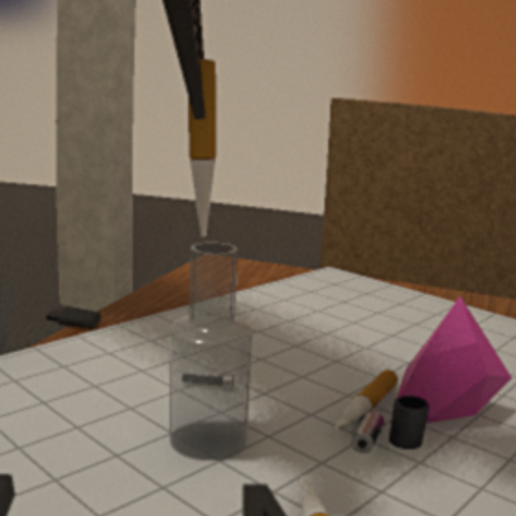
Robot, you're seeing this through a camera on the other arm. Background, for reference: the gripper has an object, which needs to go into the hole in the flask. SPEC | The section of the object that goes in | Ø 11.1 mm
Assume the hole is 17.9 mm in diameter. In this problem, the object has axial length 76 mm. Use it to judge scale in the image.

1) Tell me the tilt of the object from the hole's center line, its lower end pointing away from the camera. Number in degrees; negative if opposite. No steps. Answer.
-1
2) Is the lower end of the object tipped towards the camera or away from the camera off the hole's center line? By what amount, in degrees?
towards, 1°
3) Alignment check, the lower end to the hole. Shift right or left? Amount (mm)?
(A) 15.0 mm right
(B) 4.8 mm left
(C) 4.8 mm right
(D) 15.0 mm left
C
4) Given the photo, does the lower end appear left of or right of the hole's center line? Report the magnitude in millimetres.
left, 4.8 mm
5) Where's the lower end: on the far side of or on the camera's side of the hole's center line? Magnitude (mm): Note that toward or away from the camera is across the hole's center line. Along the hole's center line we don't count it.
Unclear from this view: somewhere between 12.0 mm to the camera's side and 3.0 mm to the far side. A closer look or another angle would help.
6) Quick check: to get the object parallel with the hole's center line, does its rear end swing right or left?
right
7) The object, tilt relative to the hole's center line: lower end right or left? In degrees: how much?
right, 2°
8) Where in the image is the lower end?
(203, 235)
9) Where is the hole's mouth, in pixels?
(214, 247)
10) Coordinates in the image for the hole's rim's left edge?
(194, 247)
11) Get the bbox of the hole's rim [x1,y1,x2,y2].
[194, 243, 234, 252]
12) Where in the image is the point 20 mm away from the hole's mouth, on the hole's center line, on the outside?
(215, 203)
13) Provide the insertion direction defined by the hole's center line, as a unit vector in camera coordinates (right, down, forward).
[-0.03, 0.96, 0.29]
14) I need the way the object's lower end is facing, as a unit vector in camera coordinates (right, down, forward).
[0.01, 0.96, 0.27]
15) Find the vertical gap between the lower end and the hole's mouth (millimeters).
6.8 mm
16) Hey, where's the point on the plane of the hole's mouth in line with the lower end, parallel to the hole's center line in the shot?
(203, 251)
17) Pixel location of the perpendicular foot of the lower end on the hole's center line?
(214, 233)
